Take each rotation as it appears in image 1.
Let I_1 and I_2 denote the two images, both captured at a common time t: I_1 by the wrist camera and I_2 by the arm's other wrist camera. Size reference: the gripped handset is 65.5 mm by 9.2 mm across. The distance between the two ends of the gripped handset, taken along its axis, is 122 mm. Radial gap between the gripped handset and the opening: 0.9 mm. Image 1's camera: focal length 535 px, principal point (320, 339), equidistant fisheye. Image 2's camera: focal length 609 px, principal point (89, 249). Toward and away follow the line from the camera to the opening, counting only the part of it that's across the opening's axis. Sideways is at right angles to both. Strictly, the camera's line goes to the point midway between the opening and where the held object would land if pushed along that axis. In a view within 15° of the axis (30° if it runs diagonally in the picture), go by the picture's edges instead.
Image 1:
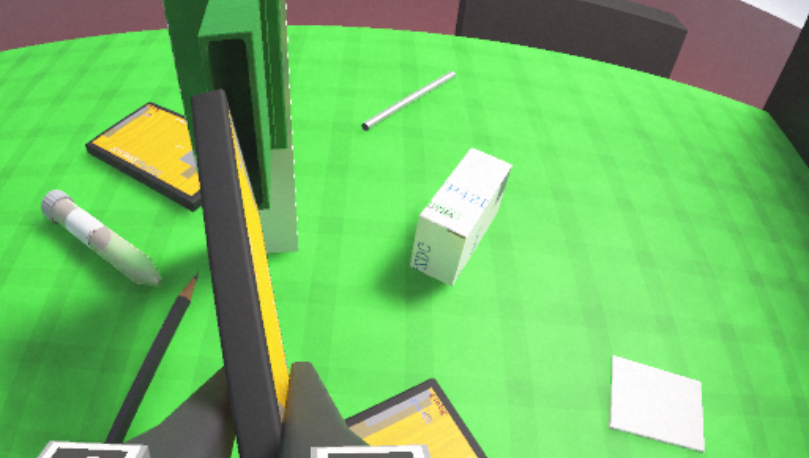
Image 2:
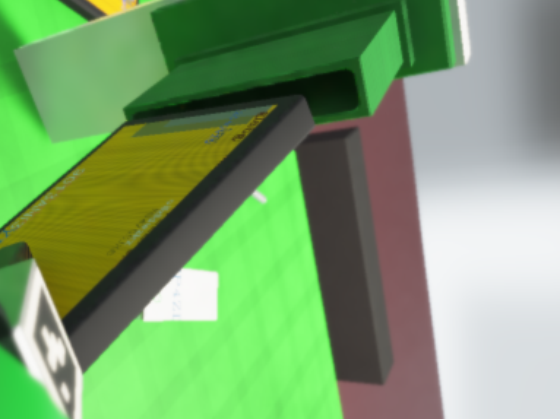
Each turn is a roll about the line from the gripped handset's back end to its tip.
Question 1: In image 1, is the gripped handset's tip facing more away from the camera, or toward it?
away
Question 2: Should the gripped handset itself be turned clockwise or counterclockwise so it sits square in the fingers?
clockwise
